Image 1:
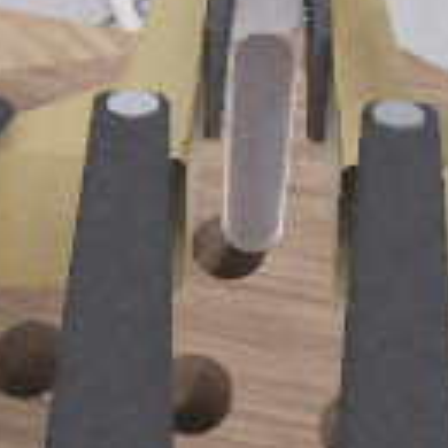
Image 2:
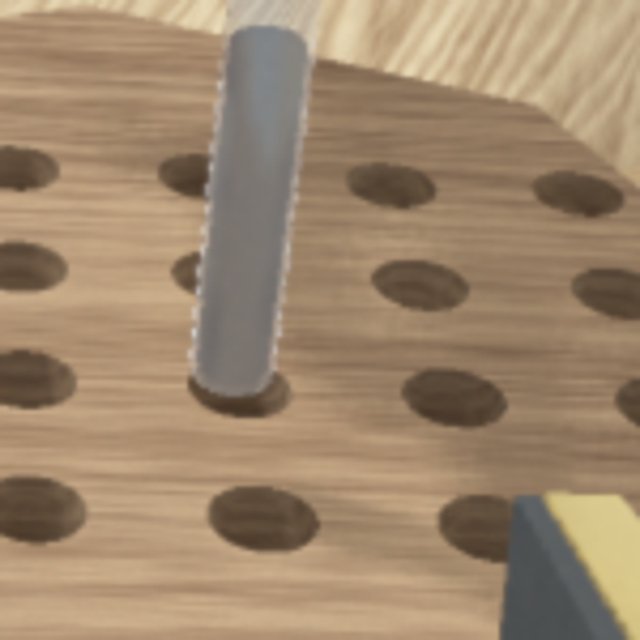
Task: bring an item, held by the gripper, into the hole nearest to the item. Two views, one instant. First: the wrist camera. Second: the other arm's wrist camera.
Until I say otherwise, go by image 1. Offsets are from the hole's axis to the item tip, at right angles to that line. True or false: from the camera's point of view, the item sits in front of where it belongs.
True

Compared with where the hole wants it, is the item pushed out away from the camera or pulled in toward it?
Pulled in
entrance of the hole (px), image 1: x=229, y=245
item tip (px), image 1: x=252, y=227
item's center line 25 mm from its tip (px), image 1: x=259, y=130
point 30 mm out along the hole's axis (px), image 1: x=230, y=138
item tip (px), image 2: x=230, y=374
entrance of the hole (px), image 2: x=262, y=518
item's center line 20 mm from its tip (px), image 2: x=248, y=222
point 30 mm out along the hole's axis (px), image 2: x=296, y=296
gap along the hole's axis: 0.016 m
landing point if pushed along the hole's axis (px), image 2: x=215, y=487
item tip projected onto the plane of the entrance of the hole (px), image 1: x=250, y=281
